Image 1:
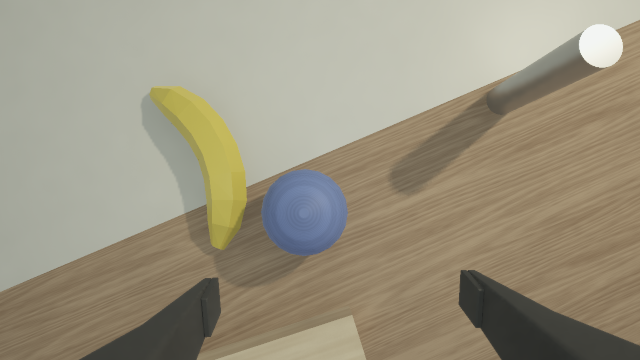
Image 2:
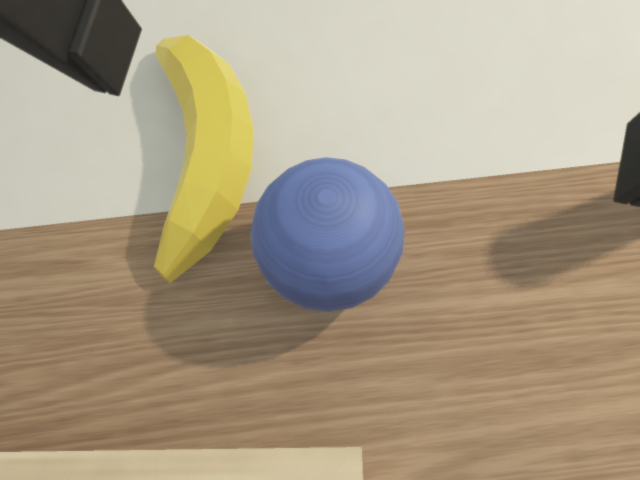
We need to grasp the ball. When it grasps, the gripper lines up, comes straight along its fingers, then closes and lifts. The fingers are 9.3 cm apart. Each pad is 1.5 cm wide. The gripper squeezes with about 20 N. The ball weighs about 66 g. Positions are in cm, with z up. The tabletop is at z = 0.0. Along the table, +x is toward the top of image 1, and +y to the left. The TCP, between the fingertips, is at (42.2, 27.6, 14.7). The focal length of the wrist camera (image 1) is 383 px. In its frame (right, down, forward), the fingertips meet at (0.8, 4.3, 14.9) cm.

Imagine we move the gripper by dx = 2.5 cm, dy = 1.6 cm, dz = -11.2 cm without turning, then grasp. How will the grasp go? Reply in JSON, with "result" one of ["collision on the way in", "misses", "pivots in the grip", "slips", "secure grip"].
{"result": "secure grip"}
